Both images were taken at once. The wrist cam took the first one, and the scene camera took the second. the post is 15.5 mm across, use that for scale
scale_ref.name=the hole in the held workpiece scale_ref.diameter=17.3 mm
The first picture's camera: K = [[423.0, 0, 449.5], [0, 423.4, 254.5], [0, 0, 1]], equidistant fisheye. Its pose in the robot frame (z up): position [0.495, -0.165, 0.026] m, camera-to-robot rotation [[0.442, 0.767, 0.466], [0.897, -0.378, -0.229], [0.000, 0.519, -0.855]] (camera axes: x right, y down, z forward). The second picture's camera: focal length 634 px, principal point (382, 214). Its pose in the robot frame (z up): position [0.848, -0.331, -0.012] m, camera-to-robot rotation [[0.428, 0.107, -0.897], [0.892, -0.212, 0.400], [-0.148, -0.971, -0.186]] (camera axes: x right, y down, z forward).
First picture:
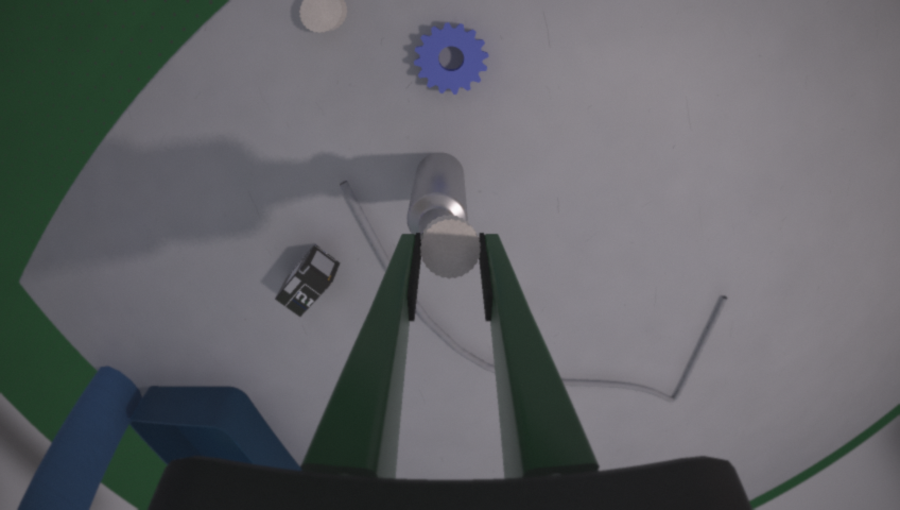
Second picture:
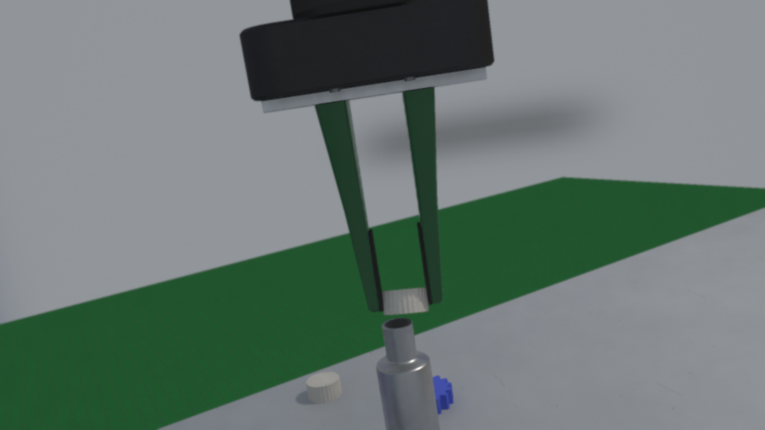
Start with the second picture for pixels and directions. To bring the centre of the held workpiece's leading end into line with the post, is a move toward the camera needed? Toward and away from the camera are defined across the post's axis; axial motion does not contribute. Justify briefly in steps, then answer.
The second picture: leading end at (406, 312), post at (396, 323)
The first picture: leading end at (449, 242), post at (435, 243)
Let g be the gap along the axis, d the offset away from the second picture's camera, and s the offset to the right in the second picture
s ≈ 5.6 mm
In the second picture it looks 4.5 mm out along the axis: 0.94 g + 0.35 d = 4.5
In the first picture it looks -0.6 mm out along the axis: 0.5 g - 0.86 d - 0.09 s = -0.6
Solving: g = 3.9 mm, d = 2.4 mm
So: Yes

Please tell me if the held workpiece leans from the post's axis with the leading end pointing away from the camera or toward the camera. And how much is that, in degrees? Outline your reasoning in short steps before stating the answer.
If it were straight, the held workpiece would be seen about 70° from end-on
It's seen about 88° from end-on
Its back end leans 88 - 70 = 18° away from the camera, so its leading end points toward the camera
So: 18° toward

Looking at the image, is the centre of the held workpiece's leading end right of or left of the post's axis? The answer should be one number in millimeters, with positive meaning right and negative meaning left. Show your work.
Leading end at (406, 312), post at (396, 323)
Gap along the axis ≈ 3.9 mm
Pushed straight on, it lands at (407, 320)
Its miss has a component of 11.0 px right
Scale that way ≈ 1.97 px/mm
Offset = 11.0 / 1.97 = 5.6 mm
So: 5.6
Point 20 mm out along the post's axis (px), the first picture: (434, 270)
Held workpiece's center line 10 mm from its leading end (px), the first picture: (450, 248)
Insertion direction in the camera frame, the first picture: [0.00, -0.52, 0.85]
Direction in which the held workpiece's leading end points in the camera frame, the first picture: [-0.05, -0.23, 0.97]
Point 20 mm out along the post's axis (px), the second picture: (391, 285)
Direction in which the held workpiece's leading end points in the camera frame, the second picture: [0.09, 0.99, -0.13]
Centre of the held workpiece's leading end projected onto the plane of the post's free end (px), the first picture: (449, 238)
